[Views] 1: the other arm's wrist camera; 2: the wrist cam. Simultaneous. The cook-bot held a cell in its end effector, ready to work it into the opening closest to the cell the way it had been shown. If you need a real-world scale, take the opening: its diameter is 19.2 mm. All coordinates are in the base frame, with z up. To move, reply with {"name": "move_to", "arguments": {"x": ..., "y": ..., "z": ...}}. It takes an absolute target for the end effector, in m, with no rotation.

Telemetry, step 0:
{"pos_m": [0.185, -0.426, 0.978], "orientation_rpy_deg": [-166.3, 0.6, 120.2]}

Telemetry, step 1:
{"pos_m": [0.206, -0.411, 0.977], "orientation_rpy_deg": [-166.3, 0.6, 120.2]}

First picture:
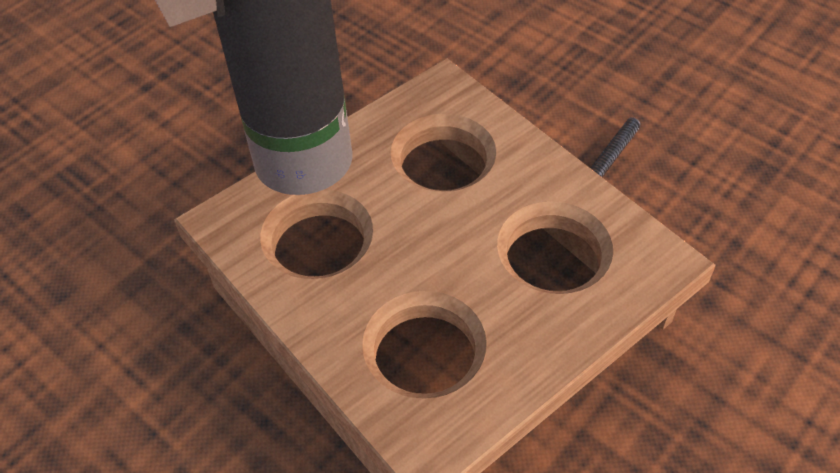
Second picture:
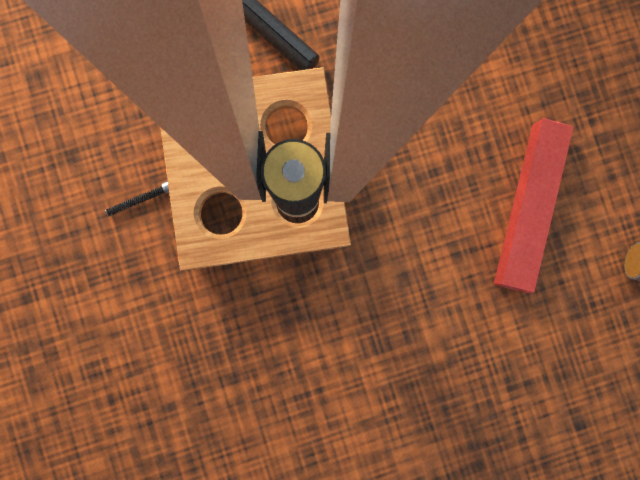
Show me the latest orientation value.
[-166.3, 0.6, 120.2]
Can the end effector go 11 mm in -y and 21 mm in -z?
{"name": "move_to", "arguments": {"x": 0.206, "y": -0.422, "z": 0.956}}
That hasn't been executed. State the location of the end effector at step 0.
[0.185, -0.426, 0.978]
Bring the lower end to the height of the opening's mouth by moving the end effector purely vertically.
{"name": "move_to", "arguments": {"x": 0.206, "y": -0.411, "z": 0.955}}
